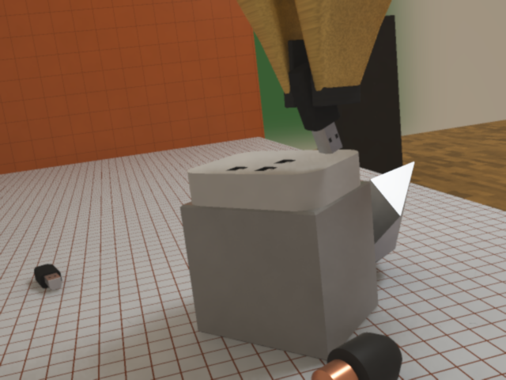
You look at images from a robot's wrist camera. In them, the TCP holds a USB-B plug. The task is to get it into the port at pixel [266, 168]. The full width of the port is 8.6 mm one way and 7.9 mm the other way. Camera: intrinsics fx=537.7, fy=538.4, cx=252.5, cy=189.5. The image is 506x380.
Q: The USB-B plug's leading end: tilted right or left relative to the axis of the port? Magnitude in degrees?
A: 14 degrees right
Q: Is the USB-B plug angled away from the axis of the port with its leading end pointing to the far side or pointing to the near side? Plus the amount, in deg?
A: 14 degrees to the far side
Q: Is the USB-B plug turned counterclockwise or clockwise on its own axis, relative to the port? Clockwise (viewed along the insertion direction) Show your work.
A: Across its leading end, its midline runs from (324, 154) to (339, 144)
Matched to the port, that would run from (328, 154) to (335, 144)
So it's rolled about 26° clockwise
Final answer: clockwise
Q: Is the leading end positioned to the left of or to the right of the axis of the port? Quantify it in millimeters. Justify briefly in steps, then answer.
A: Leading end at (332, 149), port at (266, 168)
Gap along the axis ≈ 7.8 mm
Pushed straight in, it lands at (333, 168)
Its miss has a component of 66.5 px right
Scale that way ≈ 2.35 px/mm
Offset = 66.5 / 2.35 = 28.3 mm
Final answer: 28.3 mm right
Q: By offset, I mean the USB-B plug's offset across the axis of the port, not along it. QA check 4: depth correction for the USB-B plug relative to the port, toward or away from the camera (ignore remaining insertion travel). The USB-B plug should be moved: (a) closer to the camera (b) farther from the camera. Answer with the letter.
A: b
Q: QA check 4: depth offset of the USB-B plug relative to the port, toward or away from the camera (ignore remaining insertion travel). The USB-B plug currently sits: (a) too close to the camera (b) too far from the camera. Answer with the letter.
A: a
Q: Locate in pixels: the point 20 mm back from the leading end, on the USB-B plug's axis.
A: (316, 105)
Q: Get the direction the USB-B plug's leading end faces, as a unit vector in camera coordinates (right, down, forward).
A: [0.36, 0.84, 0.40]
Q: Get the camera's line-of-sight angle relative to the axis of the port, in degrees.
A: 80
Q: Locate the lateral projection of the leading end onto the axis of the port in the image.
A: (264, 151)
